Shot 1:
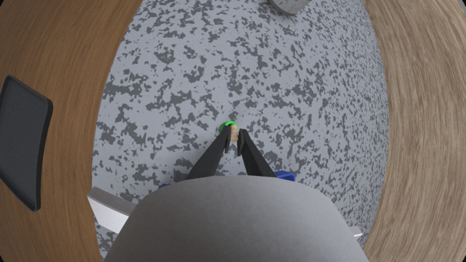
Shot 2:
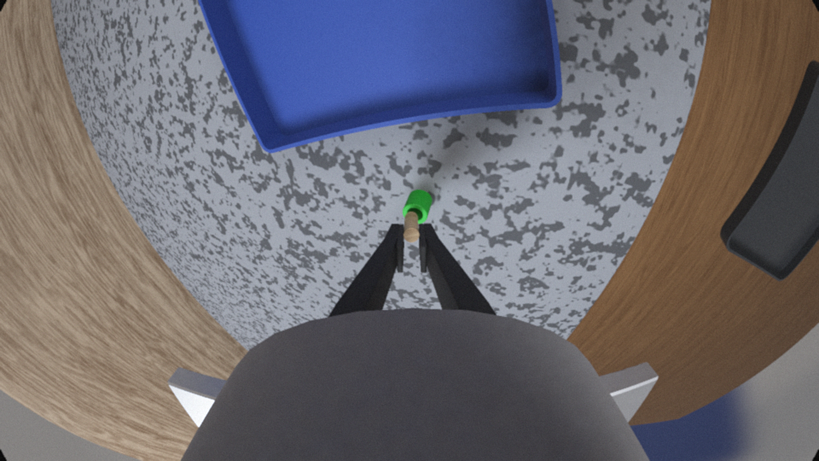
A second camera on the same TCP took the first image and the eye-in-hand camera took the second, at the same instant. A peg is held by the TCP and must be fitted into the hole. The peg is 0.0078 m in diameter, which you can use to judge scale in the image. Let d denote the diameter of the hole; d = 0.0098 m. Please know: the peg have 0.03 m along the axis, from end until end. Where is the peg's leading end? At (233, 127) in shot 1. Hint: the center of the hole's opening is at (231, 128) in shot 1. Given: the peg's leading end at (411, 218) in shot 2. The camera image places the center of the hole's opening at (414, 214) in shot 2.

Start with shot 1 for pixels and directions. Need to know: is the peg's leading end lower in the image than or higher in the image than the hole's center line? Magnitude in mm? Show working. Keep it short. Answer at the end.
Tip at (233, 127), hole at (231, 128)
Gap along the axis ≈ 3.2 mm
Pushed straight in, it lands at (232, 128)
Its miss has a component of 0.2 px toward the bottom of the picture
Scale that way ≈ 0.93 px/mm
Offset = 0.2 / 0.93 = 0.2 mm
=> lower, 0.2 mm

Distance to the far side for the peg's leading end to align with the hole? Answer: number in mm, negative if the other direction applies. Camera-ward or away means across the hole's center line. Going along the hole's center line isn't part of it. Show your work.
Shot 1: tip at (233, 127), hole at (231, 128)
Shot 2: tip at (411, 218), hole at (414, 214)
Let g be the gap along the axis, d the offset away from shot 1's camera, and s the offset downward in shot 1
s ≈ 0.2 mm
In shot 1 it looks 2.4 mm out along the axis: 0.32 g + 0.95 d = 2.4
In shot 2 it looks 2.6 mm out along the axis: 0.67 g + 0.44 d - 0.6 s = 2.6
Solving: g = 3.1 mm, d = 1.5 mm
=> -1.5

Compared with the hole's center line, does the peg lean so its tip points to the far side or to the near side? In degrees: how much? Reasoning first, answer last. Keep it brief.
Tip at (233, 127)
20 mm back along its center line: (233, 134)
If it were straight, that would be at (240, 126)
The difference has a component of 7.1 px to the near side
At about 0.99 px/mm, that's 7.1 / 0.99 = 7.2 mm
Its tail end leans asin(7.2 / 20) = 21° that way, so its tip points to the far side
=> far side, 21°

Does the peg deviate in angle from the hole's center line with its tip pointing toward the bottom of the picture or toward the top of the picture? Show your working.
Tip at (233, 127)
20 mm back along its center line: (233, 134)
If it were straight, that would be at (240, 126)
The difference has a component of 6.5 px toward the bottom of the picture
At about 1.06 px/mm, that's 6.5 / 1.06 = 6.1 mm
Its tail end leans asin(6.1 / 20) = 18° that way, so its tip points toward the top of the picture
=> up

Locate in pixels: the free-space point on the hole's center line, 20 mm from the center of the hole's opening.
(237, 127)

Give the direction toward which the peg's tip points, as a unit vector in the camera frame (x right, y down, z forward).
[0.00, -0.33, 0.94]

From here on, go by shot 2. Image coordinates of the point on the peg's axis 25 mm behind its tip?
(411, 231)

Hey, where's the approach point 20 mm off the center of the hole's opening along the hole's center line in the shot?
(406, 237)

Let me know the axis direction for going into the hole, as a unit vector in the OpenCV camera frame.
[0.24, -0.67, 0.70]

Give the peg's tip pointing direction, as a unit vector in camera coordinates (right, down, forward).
[0.00, -0.33, 0.94]

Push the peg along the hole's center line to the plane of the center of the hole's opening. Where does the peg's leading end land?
(412, 214)

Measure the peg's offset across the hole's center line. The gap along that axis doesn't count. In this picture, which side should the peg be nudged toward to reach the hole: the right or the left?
It should be nudged toward the right.

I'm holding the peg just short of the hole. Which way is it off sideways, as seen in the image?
Left.
